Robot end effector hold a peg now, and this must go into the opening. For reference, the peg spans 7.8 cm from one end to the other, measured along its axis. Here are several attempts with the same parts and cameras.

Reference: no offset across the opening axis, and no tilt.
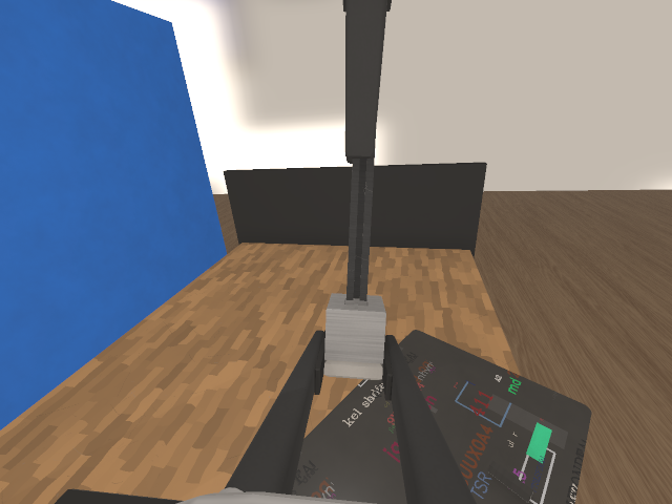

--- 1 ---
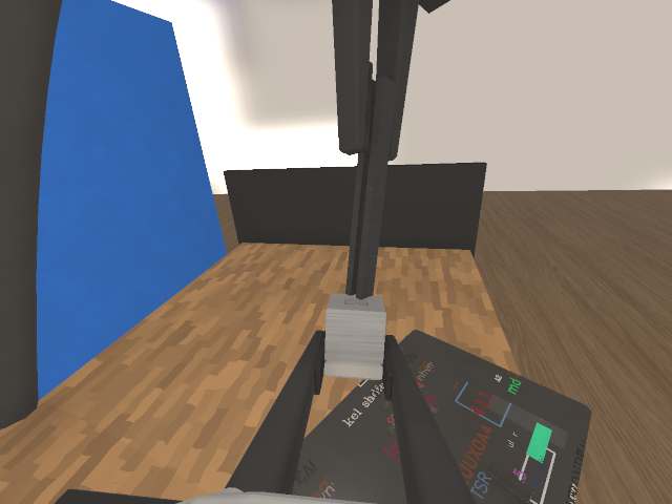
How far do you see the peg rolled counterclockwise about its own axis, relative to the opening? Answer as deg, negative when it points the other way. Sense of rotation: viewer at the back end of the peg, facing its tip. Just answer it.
-36.9

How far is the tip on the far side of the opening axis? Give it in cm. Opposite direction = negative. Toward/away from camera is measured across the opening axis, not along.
0.08

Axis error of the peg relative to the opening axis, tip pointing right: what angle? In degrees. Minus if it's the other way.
-2.8

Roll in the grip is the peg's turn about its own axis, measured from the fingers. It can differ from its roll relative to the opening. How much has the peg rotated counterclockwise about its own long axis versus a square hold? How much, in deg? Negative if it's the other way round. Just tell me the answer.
9.7

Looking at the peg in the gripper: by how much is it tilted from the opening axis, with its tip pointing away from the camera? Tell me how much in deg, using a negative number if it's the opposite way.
4.3
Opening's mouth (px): (356, 301)
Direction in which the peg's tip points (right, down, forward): [-0.08, 0.97, 0.22]
